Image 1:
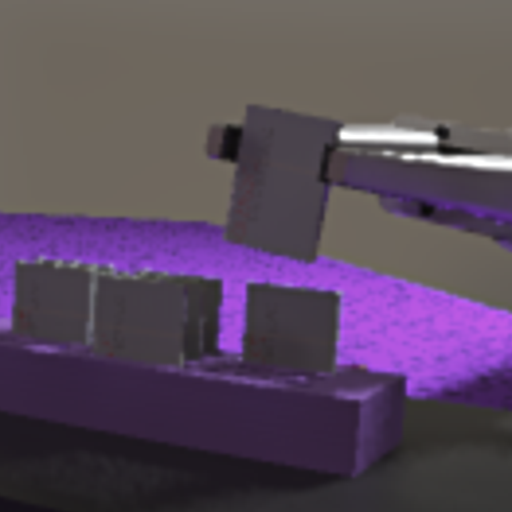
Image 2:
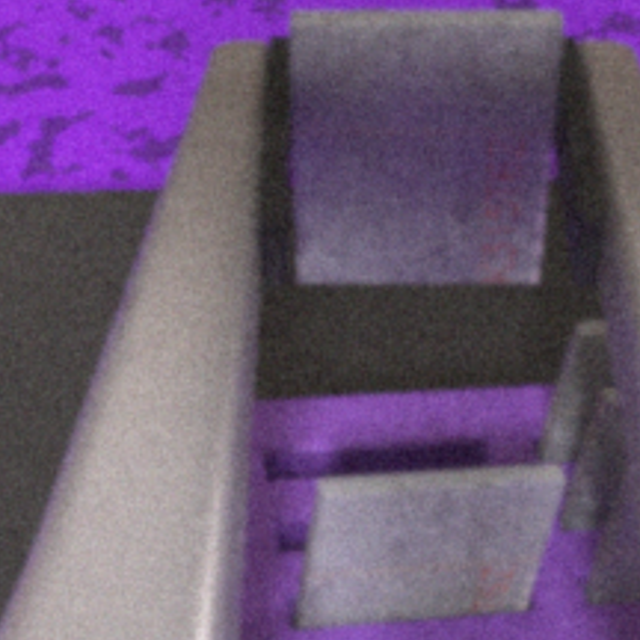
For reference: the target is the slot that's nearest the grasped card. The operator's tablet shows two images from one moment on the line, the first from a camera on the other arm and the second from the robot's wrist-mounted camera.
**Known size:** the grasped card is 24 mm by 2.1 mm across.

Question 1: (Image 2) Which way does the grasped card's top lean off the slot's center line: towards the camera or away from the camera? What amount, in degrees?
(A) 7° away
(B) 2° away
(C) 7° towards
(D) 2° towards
D
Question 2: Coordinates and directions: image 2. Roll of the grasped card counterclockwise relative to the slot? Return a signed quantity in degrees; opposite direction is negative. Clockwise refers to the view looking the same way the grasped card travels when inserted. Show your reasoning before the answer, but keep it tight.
Across its lower end, its midline runs from [297, 276] to [537, 276]
Matched to the slot, that would run from [299, 291] to [533, 260]
So it's rolled about 11° clockwise
Answer: -11
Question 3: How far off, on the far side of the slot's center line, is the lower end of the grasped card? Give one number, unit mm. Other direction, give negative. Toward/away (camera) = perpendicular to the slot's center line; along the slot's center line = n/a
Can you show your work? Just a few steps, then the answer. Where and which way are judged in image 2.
Image 2: lower end at [417, 276], slot at [378, 457]
Image 1: lower end at [267, 252], slot at [257, 376]
Let g be the gap along the axis, d the offset away from image 2's camera, and s the offset to the right in image 2
s ≈ 0.2 mm
In image 2 it looks 18.2 mm out along the axis: 0.66 g + 0.75 d = 18.2
In image 1 it looks 28.0 mm out along the axis: 0.98 g - 0.14 d + 0.13 s = 28.0
Solving: g = 28.4 mm, d = -0.8 mm
Answer: -0.8
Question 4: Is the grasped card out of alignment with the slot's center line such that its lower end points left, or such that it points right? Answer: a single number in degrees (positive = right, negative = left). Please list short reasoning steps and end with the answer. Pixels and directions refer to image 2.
Lower end at [417, 276]
30 mm back along its center line: [425, 34]
If it were straight, that would be at [468, 33]
The difference has a component of 41.7 px left
At about 11.26 px/mm, that's 41.7 / 11.26 = 3.7 mm
Its top leans asin(3.7 / 30) = 7° that way, so its lower end points right
Answer: 7
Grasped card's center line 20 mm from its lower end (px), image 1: [284, 164]
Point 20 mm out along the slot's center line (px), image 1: [263, 289]
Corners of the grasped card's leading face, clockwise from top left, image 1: [222, 240], [227, 240], [314, 264], [309, 264]
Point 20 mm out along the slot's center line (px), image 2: [404, 331]
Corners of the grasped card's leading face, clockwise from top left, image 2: [298, 268], [536, 268], [538, 283], [297, 283]
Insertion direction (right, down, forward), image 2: [-0.13, 0.78, 0.61]
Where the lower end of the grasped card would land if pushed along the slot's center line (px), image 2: [378, 461]
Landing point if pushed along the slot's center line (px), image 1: [258, 376]
